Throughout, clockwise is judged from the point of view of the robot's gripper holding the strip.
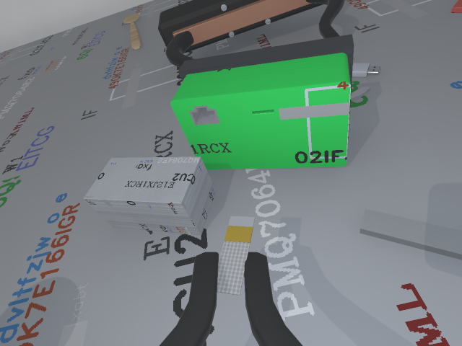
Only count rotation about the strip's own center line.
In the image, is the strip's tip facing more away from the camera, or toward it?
Away

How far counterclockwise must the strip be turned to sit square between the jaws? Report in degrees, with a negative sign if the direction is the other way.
-16
